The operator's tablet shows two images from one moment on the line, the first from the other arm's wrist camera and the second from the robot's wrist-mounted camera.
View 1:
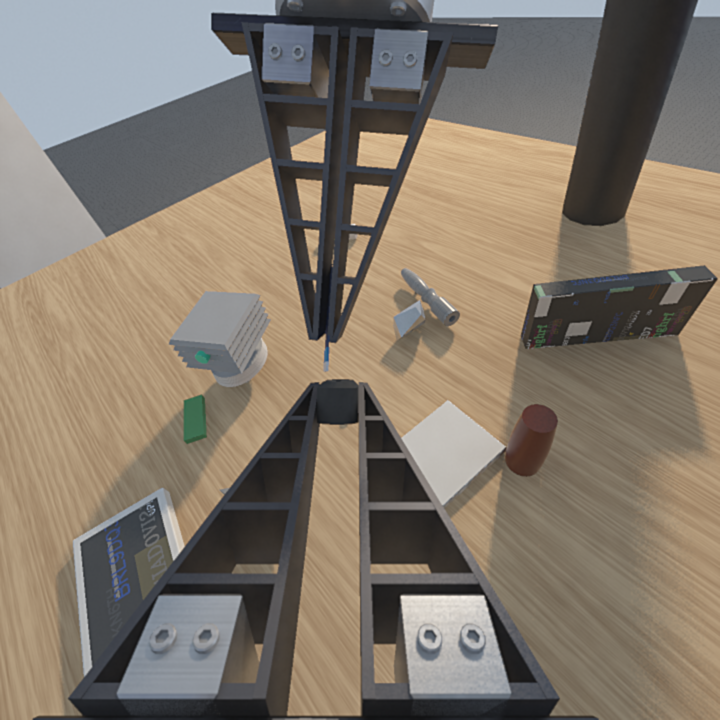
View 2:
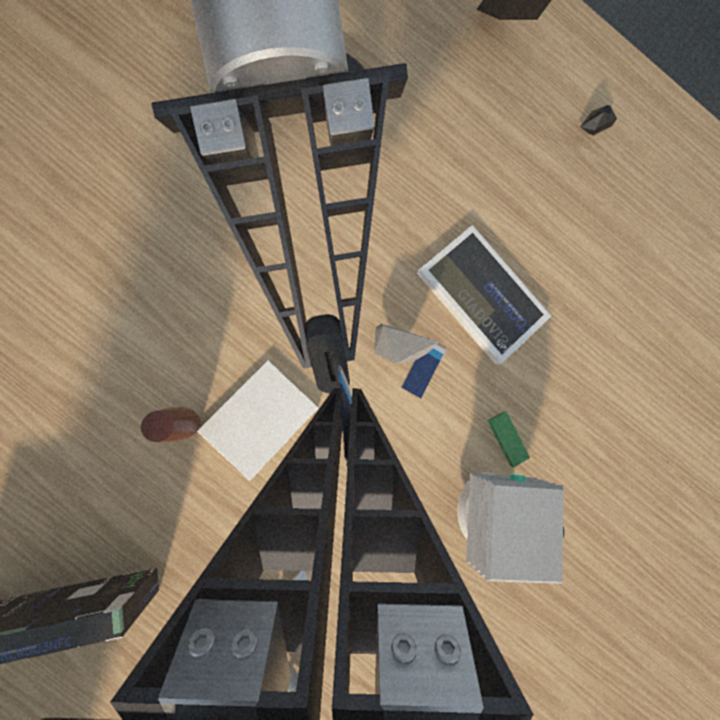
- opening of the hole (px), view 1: (337, 380)
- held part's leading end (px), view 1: (325, 371)
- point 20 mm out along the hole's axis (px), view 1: (337, 333)
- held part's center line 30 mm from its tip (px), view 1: (328, 303)
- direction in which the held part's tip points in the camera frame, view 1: [-0.04, 1.00, -0.05]
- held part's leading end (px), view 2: (344, 378)
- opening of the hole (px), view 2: (330, 367)
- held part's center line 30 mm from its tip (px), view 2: (348, 434)
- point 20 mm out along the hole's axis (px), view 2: (333, 401)
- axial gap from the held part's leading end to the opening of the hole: 3.8 mm
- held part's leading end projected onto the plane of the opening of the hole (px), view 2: (343, 372)
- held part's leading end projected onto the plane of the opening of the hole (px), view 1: (325, 380)
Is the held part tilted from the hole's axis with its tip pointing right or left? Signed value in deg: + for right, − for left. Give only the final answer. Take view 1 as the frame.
-3
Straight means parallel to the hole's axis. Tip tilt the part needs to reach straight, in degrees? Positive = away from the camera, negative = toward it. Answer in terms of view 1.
+2°
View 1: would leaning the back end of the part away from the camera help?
no
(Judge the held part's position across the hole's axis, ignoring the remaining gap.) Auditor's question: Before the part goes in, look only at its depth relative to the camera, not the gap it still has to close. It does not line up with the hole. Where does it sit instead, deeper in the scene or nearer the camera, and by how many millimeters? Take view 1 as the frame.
Deeper in the scene, 4.7 mm
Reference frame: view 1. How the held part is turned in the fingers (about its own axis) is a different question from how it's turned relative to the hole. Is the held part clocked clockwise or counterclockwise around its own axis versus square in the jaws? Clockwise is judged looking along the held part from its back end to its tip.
counterclockwise
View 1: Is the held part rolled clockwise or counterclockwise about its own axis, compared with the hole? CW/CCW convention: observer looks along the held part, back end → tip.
counterclockwise
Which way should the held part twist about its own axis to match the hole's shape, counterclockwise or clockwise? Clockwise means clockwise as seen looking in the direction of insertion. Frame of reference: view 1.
clockwise
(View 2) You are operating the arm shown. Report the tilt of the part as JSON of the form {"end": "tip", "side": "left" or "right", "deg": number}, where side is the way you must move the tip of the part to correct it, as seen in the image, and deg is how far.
{"end": "tip", "side": "left", "deg": 2}
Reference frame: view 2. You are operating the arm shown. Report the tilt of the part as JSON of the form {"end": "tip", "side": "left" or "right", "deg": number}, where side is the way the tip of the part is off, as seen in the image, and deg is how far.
{"end": "tip", "side": "right", "deg": 2}
